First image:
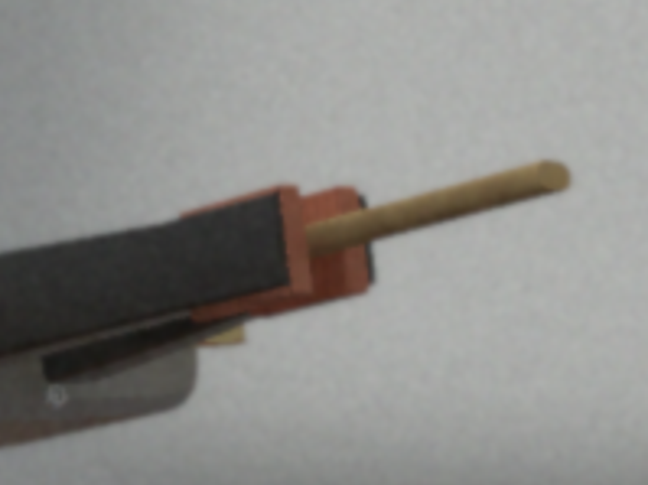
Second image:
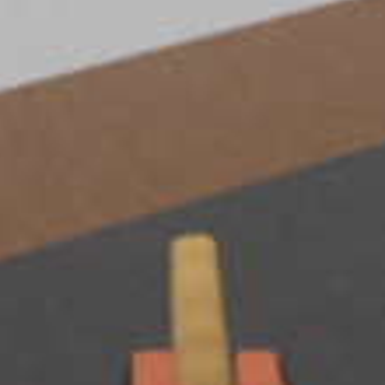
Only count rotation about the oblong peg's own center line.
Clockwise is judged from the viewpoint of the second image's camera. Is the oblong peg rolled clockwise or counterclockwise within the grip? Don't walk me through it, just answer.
Counterclockwise
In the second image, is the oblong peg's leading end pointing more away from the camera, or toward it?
Away
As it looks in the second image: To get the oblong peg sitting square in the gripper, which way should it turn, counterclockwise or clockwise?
Clockwise
